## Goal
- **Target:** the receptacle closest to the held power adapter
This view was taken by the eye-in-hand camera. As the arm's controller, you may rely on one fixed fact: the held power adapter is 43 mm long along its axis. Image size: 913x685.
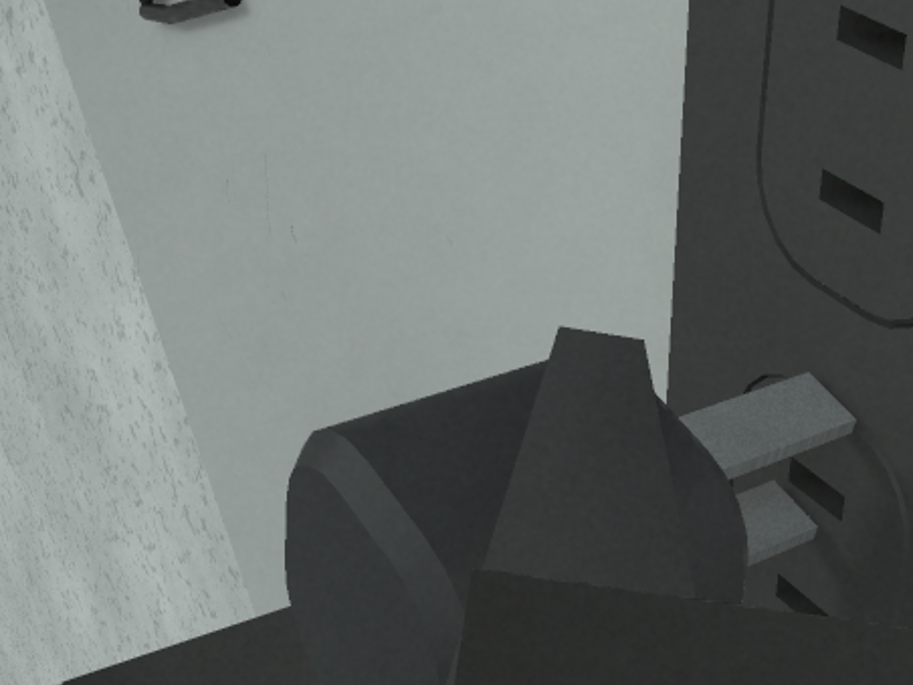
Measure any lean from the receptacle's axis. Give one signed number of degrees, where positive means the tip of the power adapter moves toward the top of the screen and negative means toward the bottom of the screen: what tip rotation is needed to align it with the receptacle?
-1.7

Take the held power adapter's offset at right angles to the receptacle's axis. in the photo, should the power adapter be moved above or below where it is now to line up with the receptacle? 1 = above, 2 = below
2

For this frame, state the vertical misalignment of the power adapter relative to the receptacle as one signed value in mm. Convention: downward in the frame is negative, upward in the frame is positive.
+7.4 mm

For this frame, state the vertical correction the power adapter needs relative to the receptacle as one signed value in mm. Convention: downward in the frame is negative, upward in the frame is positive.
-7.4 mm

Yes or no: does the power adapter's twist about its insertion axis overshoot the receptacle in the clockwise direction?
Yes

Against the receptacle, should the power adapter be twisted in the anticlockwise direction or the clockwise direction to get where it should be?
anticlockwise

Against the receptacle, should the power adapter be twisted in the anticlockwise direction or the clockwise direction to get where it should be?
anticlockwise

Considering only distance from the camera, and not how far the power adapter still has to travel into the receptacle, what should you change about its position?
Move it farther from the camera

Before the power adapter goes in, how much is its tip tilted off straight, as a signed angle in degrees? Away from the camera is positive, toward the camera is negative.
+1.5°
